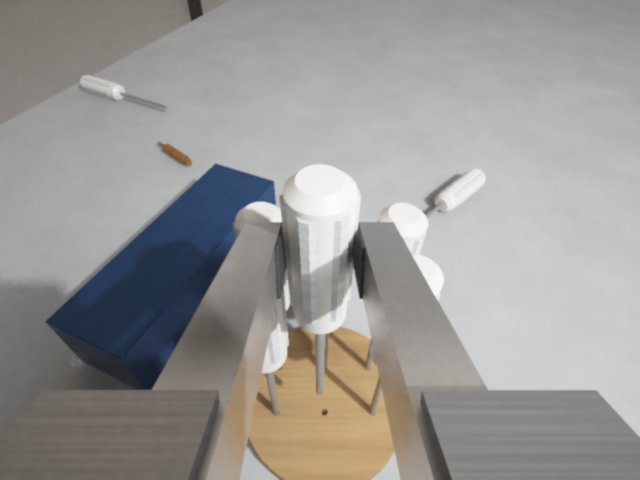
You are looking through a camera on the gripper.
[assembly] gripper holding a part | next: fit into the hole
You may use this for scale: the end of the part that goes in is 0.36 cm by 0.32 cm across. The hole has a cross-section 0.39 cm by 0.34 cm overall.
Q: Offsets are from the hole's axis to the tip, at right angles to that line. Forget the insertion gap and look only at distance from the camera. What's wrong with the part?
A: Too close to the camera.
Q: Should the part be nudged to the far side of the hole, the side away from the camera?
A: Yes
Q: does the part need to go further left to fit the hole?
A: no
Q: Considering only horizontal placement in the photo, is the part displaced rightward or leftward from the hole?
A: It's displaced leftward.
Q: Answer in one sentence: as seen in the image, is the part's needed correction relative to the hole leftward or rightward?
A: Its needed correction is rightward.
